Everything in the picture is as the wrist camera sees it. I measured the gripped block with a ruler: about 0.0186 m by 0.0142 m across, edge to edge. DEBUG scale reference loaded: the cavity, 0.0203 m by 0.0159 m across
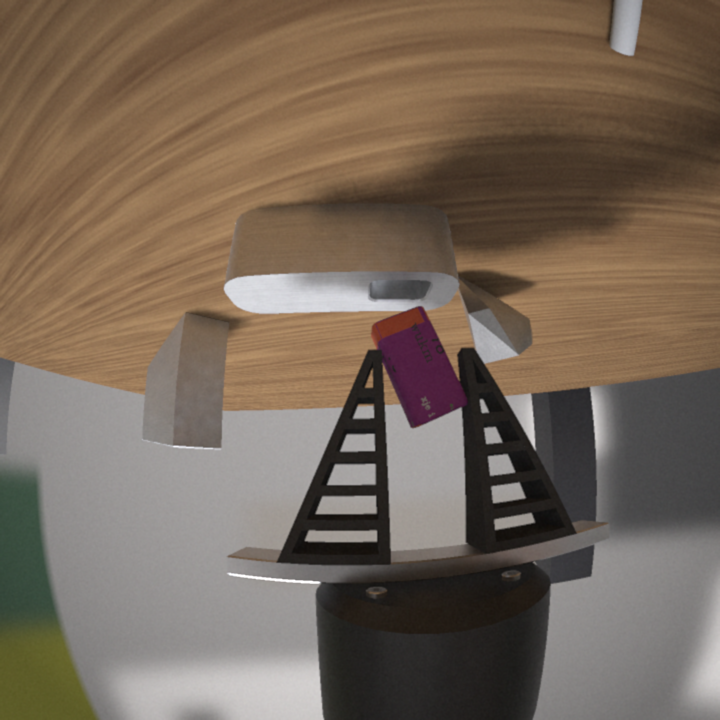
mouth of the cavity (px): (399, 291)
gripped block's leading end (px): (396, 320)
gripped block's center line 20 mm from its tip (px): (421, 374)
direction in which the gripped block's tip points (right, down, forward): [-0.38, -0.90, 0.23]
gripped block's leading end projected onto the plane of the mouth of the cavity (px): (394, 293)
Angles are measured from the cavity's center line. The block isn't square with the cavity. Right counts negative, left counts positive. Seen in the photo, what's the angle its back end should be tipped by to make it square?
21°
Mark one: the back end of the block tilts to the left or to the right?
right
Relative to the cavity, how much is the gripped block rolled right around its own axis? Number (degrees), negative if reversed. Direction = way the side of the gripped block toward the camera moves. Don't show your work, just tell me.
-2
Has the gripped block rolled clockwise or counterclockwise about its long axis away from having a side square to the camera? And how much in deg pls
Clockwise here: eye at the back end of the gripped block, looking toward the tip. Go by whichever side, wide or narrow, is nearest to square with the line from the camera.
14° clockwise
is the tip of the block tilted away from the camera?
no
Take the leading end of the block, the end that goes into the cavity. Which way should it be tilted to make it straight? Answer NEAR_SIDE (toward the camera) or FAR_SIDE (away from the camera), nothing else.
FAR_SIDE
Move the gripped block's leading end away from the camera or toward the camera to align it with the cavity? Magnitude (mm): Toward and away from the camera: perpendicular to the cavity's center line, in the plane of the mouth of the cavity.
0.9 mm toward
